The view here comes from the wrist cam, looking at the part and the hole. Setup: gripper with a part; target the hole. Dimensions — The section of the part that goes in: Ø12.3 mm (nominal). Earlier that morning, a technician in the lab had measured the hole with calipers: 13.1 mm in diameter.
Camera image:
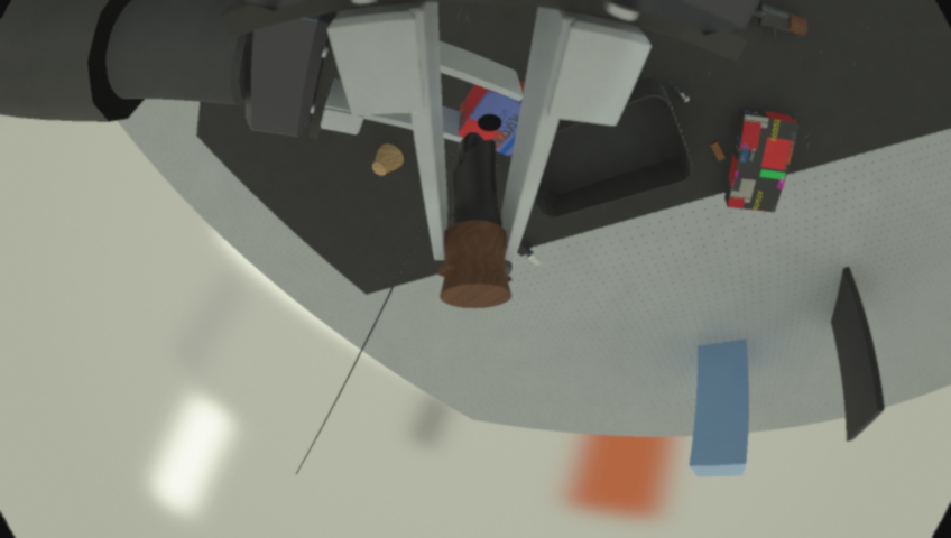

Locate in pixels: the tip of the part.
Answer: [473, 138]

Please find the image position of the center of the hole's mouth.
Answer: [489, 123]

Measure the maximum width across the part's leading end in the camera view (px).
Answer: 17

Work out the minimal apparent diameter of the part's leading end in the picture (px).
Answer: 12

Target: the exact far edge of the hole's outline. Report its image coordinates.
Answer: [489, 131]

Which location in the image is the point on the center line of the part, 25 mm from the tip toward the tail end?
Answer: [473, 180]

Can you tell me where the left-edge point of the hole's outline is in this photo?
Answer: [477, 123]

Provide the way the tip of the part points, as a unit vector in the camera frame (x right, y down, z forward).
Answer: [-0.01, -0.91, 0.42]

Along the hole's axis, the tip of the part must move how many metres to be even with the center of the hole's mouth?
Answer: 0.0272 m

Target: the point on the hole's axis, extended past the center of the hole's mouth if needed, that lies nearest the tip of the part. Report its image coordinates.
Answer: [490, 160]

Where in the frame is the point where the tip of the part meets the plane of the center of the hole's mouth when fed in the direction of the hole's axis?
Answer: [473, 101]

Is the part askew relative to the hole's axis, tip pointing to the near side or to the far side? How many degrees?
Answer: 1° to the far side

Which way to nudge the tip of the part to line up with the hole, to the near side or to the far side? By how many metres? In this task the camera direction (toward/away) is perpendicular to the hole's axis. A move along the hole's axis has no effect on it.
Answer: 0.0149 m to the far side

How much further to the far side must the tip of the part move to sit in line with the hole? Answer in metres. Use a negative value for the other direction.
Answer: 0.0149
